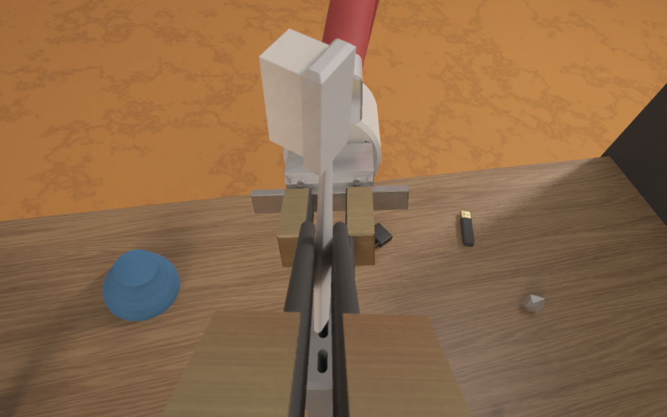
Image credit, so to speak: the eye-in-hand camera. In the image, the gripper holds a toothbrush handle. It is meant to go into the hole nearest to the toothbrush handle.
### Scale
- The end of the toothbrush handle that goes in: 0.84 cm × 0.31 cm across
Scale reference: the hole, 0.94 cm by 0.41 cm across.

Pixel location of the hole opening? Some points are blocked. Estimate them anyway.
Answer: (323, 327)
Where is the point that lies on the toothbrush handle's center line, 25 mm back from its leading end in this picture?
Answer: (322, 303)
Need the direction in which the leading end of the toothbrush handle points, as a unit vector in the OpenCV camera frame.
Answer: [-0.02, 0.55, 0.84]
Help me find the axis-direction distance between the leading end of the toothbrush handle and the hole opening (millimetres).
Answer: 3.0
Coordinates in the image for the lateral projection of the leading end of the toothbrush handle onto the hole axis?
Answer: (322, 324)
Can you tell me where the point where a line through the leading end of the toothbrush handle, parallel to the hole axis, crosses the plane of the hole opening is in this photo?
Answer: (322, 329)
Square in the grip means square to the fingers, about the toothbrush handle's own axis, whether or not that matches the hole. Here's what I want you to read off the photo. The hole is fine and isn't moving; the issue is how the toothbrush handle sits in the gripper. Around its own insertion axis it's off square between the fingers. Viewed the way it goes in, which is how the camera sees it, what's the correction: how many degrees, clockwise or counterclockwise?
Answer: 30 degrees counterclockwise
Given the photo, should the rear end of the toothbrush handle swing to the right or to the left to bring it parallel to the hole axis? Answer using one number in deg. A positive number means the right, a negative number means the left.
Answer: -5
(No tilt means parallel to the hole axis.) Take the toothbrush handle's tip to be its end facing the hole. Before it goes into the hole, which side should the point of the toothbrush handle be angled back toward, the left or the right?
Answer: It should be angled back toward the right.
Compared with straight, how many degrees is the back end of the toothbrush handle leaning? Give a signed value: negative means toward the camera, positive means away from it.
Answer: -5°
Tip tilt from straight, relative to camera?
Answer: 5° away from the camera.
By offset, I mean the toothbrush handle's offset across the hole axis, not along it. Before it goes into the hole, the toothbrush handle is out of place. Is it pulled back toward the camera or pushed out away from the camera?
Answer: Pulled back
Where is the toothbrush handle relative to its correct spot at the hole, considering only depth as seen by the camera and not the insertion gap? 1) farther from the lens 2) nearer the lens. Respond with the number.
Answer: 2
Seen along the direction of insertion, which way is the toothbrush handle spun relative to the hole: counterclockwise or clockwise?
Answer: It's spun clockwise.
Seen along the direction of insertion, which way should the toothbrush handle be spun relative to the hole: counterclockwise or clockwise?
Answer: It should be spun counterclockwise.
